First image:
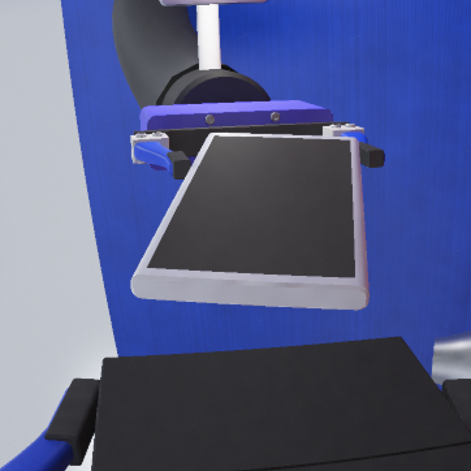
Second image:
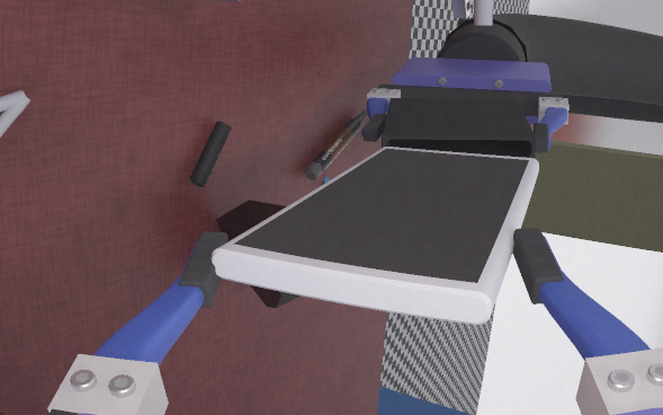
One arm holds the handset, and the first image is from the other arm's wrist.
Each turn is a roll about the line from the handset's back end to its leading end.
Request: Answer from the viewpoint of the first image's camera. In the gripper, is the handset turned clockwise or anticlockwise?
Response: anticlockwise
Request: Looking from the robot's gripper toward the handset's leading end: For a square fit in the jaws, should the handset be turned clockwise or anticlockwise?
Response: anticlockwise
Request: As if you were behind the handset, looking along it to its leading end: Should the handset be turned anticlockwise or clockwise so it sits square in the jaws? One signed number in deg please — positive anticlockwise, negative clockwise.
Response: 2
